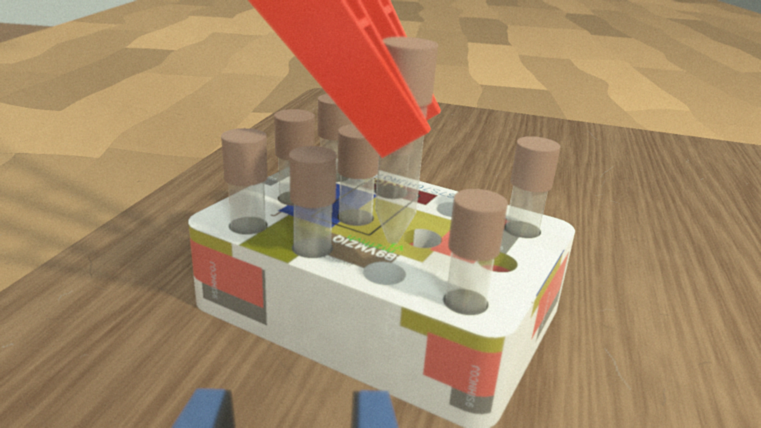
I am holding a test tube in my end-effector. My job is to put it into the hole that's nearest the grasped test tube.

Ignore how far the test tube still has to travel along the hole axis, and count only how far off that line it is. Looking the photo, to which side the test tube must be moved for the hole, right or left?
Left
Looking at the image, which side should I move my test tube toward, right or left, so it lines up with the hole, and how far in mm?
Left, 1.7 mm
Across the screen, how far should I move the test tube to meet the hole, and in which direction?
1.7 mm to the left
